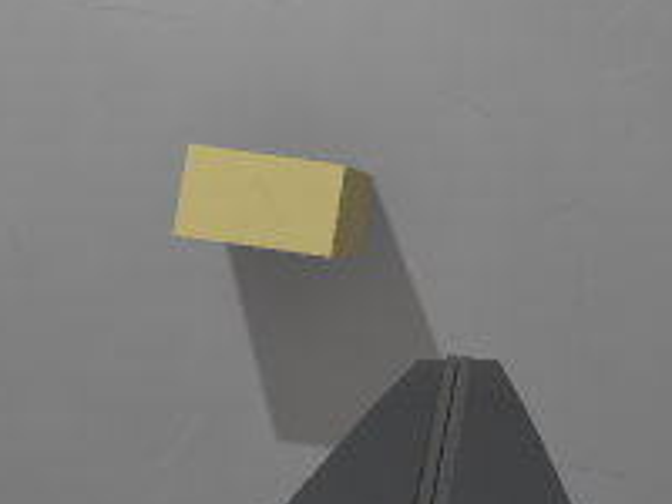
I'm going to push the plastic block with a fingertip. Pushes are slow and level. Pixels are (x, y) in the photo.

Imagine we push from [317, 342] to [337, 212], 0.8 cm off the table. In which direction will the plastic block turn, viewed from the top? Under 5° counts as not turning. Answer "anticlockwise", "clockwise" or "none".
anticlockwise
